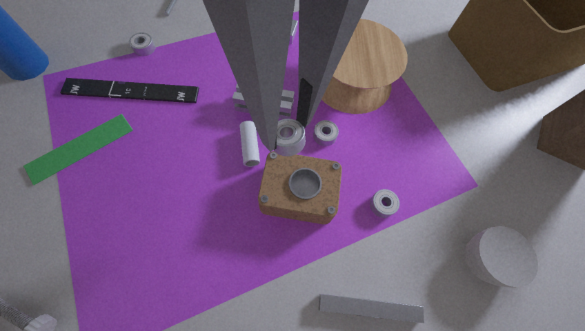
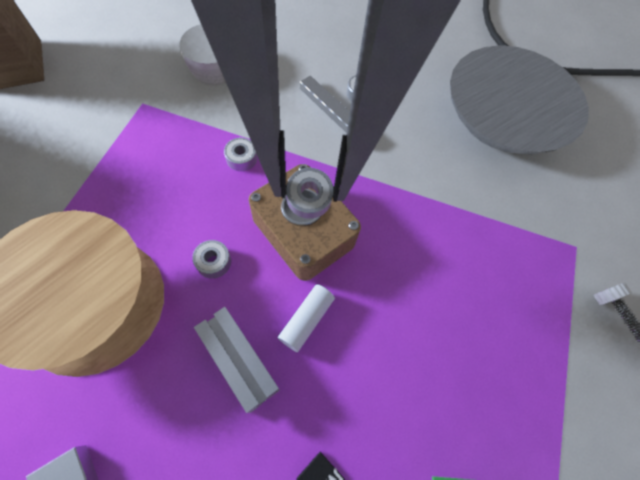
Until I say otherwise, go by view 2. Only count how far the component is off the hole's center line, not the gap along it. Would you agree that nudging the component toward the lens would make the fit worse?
Yes

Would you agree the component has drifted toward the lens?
Yes

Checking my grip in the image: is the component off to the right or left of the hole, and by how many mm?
Right, 3.6 mm

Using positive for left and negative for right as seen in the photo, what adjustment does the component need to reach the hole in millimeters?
+3.6 mm

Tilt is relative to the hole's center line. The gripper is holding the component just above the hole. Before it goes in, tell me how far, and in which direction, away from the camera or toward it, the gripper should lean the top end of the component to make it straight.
11.9 degrees, away from the camera

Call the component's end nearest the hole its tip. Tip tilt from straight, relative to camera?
11.9° away from the camera.
